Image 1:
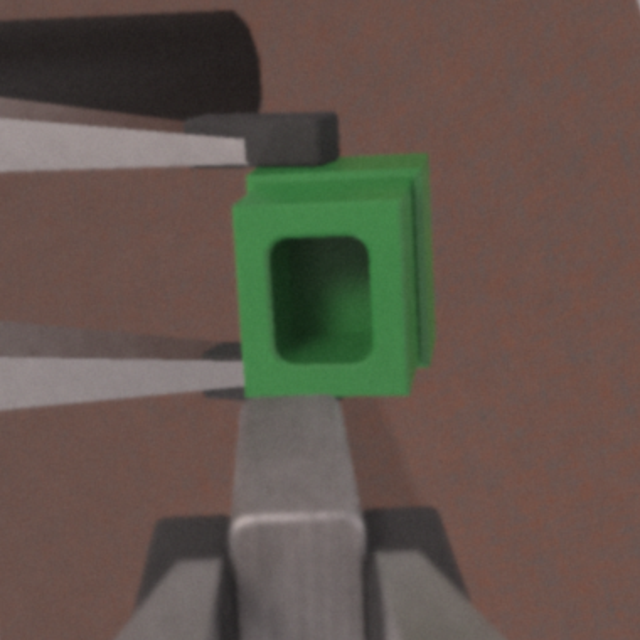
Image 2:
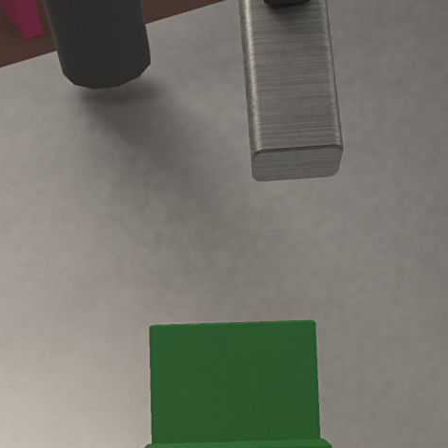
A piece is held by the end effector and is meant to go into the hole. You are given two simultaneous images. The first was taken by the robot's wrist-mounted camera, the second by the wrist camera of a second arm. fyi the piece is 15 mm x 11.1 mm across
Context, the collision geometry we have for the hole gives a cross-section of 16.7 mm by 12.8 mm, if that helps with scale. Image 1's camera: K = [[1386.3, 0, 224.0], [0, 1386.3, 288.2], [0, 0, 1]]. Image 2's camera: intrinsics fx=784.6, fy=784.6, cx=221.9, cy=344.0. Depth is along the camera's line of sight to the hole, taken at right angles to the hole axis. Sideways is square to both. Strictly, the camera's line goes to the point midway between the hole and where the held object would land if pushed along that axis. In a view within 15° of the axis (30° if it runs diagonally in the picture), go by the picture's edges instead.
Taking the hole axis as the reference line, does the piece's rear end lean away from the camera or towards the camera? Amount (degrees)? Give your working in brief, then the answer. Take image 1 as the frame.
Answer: Tip at (293, 460)
30 mm back along its center line: (298, 559)
If it were straight, that would be at (243, 571)
The difference has a component of 33.8 px towards the camera
At about 10.24 px/mm, that's 33.8 / 10.24 = 3.3 mm
Its rear end leans asin(3.3 / 30) = 6° that way, so its tip points away from the camera
Final answer: 6° towards
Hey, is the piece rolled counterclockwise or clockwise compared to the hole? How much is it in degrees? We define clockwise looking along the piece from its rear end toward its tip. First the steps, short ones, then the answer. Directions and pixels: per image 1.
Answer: Across its tip, its midline runs from (247, 462) to (339, 458)
Matched to the hole, that would run from (247, 463) to (339, 458)
So it's rolled about 1° clockwise
Final answer: 1° clockwise
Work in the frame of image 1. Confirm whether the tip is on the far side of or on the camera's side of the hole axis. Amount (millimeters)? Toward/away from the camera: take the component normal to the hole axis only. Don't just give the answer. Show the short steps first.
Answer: Image 1: tip at (293, 460), hole at (320, 301)
Image 2: tip at (296, 165), hole at (232, 329)
Let g be the gap along the axis, d the offset away from image 1's camera, and s the offset to the right in image 1
s ≈ 5.6 mm
In image 1 it looks 16.7 mm out along the axis: 0.26 g + 0.96 d - 0.06 s = 16.7
In image 2 it looks 27.4 mm out along the axis: 0.99 g + 0.05 d - 0.1 s = 27.4
Solving: g = 27.7 mm, d = 10.2 mm
Final answer: 10.2 mm to the far side
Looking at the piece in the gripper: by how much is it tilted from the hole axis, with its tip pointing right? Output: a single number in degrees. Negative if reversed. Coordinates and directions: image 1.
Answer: -7
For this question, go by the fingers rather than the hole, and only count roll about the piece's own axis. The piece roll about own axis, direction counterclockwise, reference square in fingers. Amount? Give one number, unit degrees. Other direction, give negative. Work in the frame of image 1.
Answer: 0
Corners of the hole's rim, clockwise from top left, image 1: (267, 239), (367, 235), (374, 364), (275, 365)
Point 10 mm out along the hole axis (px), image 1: (310, 320)
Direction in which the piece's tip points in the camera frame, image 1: [0.03, -0.17, 0.98]
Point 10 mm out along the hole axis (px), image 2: (230, 270)
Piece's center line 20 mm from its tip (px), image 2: (287, 62)
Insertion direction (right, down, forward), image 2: [0.03, 1.00, -0.09]
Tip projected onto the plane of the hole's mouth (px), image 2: (303, 327)
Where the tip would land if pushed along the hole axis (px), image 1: (324, 390)
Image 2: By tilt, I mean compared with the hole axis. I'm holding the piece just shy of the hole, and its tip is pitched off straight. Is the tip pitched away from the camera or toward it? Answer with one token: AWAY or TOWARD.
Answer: TOWARD
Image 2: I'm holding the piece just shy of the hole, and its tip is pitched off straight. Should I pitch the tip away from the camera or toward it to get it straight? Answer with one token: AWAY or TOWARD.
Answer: AWAY
